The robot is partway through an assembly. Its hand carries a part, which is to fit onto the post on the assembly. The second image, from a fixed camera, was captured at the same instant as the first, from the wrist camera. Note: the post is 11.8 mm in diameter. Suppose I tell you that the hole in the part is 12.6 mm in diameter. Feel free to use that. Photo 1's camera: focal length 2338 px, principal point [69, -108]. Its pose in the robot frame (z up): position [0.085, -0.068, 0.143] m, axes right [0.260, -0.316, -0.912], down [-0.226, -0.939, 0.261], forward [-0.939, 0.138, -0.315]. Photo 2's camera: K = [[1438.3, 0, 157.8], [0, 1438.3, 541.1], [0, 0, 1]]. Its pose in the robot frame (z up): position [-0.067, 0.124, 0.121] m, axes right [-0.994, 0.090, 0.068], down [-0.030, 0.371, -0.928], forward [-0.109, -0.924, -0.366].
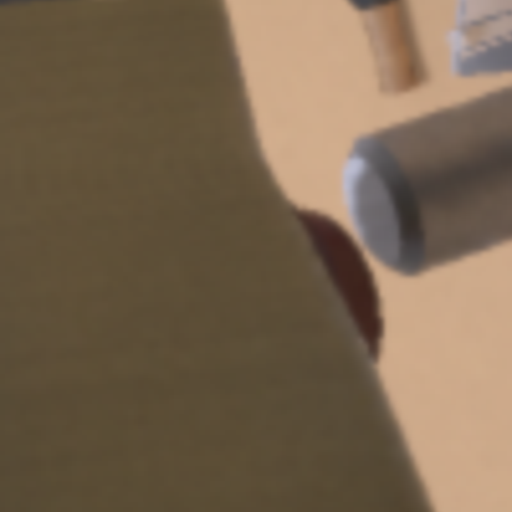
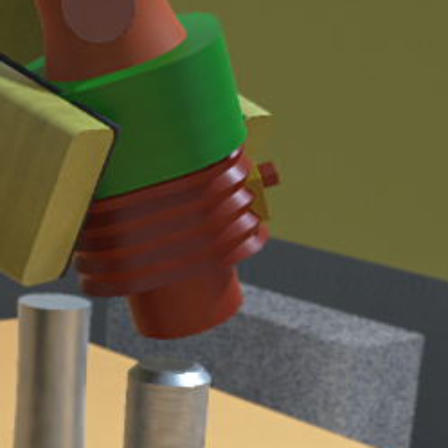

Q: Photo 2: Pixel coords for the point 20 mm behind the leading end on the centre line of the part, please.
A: [151, 183]
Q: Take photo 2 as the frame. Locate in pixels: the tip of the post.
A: [169, 365]
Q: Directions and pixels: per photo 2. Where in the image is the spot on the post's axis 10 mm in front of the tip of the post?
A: [174, 295]
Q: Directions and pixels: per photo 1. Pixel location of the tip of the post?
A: [371, 211]
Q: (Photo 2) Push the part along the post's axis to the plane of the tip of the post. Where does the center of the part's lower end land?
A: [185, 356]
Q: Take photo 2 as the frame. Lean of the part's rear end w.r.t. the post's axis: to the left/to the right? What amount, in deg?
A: Left, 19°
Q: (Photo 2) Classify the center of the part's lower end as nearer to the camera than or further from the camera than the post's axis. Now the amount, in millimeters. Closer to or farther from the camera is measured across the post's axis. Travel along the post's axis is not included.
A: Further, 6.2 mm
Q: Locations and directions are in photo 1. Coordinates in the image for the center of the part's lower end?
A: [314, 308]
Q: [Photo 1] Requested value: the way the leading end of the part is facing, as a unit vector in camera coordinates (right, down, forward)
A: [0.80, -0.03, 0.60]
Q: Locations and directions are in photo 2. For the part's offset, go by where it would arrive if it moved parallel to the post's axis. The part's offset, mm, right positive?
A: 2.2 mm
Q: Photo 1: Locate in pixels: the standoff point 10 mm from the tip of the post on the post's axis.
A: [260, 250]
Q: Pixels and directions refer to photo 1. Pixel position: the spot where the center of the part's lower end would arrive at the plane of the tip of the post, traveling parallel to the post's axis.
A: [381, 284]
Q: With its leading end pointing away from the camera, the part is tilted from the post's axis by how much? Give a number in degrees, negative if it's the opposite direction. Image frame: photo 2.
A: 11
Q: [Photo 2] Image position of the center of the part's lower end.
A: [189, 314]
